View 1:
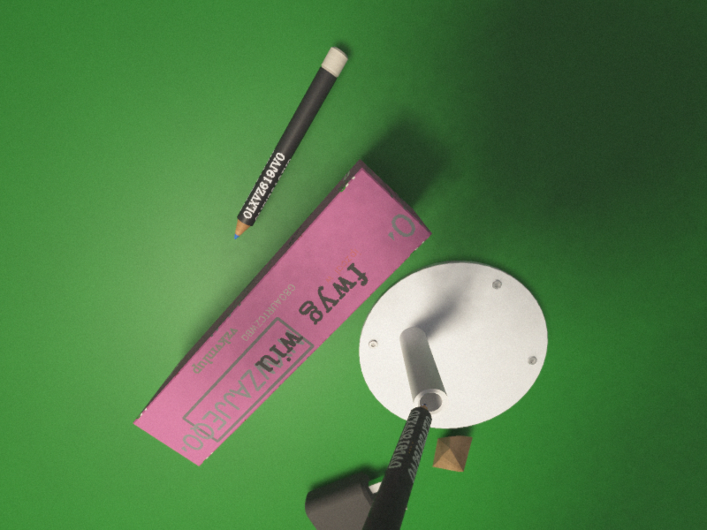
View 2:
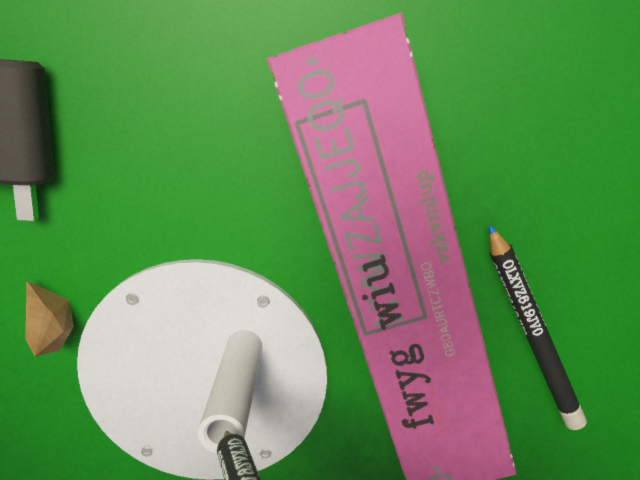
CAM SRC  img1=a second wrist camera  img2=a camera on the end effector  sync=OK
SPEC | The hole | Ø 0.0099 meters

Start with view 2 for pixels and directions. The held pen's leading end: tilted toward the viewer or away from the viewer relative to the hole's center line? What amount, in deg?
away, 17°

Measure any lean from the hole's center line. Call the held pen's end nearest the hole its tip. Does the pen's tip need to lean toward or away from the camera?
It needs to lean toward the camera.

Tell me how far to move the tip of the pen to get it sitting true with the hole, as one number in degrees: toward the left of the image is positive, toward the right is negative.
-14°

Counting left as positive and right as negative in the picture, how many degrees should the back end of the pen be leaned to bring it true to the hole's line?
14°

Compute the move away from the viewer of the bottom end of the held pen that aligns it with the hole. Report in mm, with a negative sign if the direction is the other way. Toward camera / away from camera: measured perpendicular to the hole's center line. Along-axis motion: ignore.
3
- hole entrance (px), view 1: [431, 403]
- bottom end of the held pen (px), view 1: [425, 404]
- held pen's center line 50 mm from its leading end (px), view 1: [399, 478]
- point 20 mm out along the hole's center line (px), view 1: [440, 436]
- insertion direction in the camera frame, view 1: [0.00, -0.31, 0.95]
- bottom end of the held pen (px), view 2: [226, 432]
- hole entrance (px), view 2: [221, 434]
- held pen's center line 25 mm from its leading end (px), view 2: [239, 471]
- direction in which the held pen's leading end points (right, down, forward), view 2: [-0.31, -0.10, 0.95]
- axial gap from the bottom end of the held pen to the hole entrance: 2 mm
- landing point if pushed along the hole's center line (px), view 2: [227, 428]
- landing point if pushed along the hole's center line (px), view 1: [424, 402]

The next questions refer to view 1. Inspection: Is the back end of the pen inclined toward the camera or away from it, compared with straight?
The back end is inclined 15° toward the camera.

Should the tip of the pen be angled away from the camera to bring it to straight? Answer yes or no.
no
